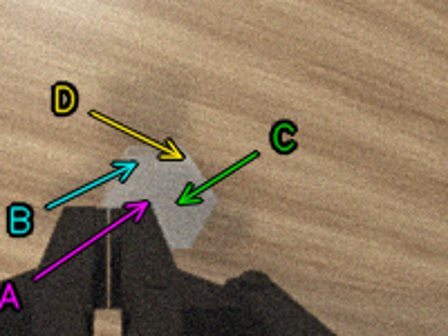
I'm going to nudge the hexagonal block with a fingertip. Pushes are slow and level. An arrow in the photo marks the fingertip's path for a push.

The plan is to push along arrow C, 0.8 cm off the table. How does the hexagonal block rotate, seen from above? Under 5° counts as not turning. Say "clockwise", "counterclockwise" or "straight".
clockwise
